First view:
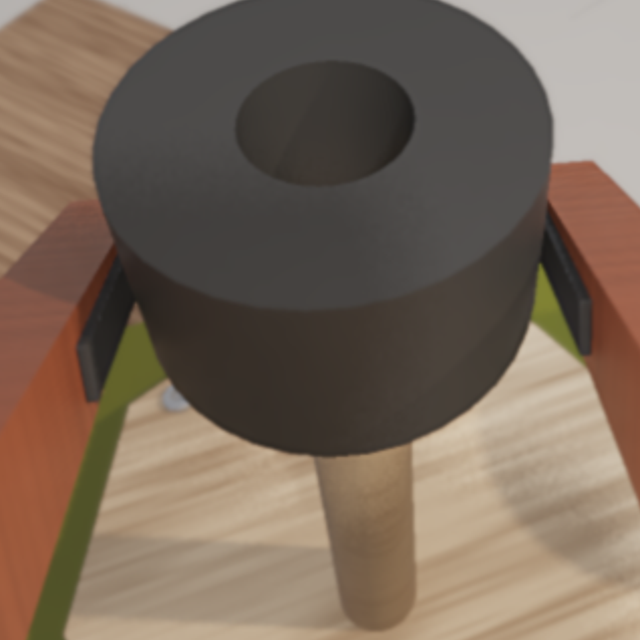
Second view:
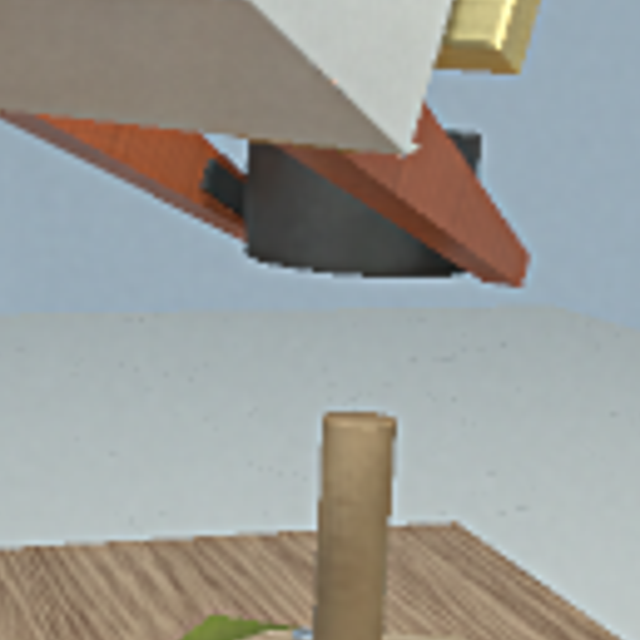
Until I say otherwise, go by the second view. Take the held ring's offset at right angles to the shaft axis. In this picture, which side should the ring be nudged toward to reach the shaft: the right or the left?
It should be nudged toward the right.
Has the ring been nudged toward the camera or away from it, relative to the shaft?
Toward it
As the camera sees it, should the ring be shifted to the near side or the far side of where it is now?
the far side
